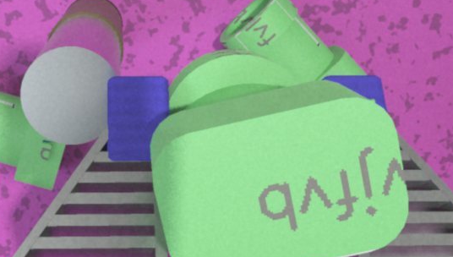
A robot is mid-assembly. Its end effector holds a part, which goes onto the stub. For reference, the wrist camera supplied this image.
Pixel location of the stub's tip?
(71, 96)

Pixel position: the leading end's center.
(231, 118)

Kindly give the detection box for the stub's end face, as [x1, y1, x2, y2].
[20, 46, 121, 144]

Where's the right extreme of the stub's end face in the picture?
(121, 96)

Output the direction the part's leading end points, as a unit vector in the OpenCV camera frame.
[0.01, -0.17, 0.99]

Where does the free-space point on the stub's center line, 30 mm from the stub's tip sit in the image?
(56, 142)

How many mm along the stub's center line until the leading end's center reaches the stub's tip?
Can't tell exactly from nearly end-on: probably 0 to 6 mm. A look from the side would help.

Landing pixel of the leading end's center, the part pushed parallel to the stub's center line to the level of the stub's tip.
(229, 115)

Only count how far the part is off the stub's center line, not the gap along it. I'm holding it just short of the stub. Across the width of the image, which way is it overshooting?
To the right.

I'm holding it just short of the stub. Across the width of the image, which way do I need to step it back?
To the left.

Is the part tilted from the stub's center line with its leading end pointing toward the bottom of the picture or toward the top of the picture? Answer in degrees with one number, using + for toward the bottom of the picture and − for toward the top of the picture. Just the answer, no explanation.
2

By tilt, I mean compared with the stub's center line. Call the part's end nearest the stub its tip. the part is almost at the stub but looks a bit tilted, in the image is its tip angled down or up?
its tip is angled down.

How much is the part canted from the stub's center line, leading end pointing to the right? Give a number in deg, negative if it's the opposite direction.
2

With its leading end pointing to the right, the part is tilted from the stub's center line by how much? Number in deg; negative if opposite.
2

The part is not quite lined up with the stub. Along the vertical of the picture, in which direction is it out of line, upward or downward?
Downward

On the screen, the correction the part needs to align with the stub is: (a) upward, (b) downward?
(a) upward
